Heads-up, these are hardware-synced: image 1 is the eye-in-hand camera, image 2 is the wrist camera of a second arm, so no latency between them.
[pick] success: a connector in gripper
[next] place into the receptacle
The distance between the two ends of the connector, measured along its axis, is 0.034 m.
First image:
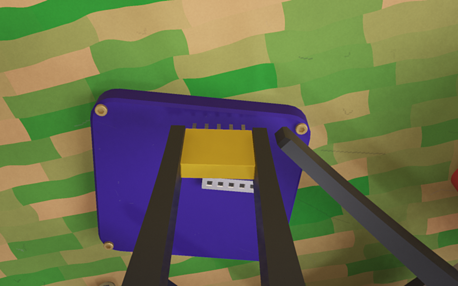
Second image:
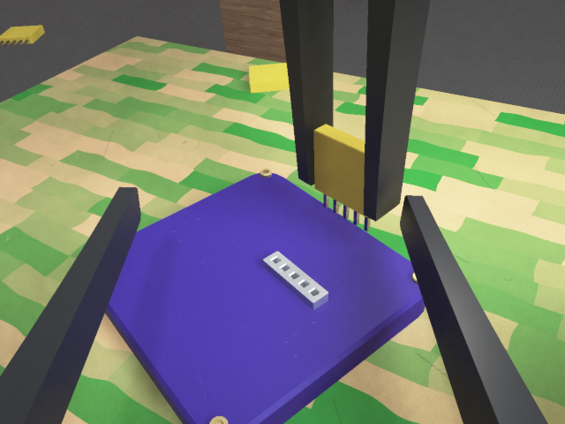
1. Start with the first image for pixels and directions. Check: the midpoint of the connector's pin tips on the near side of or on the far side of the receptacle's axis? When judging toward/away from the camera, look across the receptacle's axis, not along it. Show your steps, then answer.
The first image: tip at (218, 125), receptacle at (231, 185)
The second image: tip at (345, 217), receptacle at (294, 275)
Let g be the gap along the axis, d the offset away from the first image's camera, and s the offset to the right in the first image
s ≈ -5.5 mm
In the first image it looks -25.1 mm out along the axis: 0.62 g + 0.78 d + 0.02 s = -25.1
In the second image it looks 20.1 mm out along the axis: 0.7 g - 0.48 d - 0.53 s = 20.1
Solving: g = 1.7 mm, d = -33.4 mm
Final answer: Near side

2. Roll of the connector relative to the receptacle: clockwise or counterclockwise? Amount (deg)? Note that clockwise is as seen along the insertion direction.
4 degrees counterclockwise
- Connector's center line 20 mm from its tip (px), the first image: (218, 151)
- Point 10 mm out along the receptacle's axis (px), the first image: (231, 199)
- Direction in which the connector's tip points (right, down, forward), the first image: [-0.01, -0.53, 0.85]
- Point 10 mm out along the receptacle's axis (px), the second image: (292, 253)
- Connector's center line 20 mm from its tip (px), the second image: (347, 173)
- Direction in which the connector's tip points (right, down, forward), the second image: [0.05, 0.79, 0.61]
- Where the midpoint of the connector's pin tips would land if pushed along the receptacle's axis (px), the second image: (345, 221)
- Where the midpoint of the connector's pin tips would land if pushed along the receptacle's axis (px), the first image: (218, 123)
